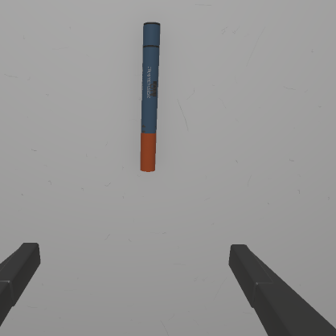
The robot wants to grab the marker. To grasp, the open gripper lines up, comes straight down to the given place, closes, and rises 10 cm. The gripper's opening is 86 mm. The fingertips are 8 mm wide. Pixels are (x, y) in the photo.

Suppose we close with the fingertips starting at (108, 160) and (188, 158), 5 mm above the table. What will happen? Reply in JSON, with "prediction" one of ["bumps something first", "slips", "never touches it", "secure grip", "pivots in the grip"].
{"prediction": "secure grip"}
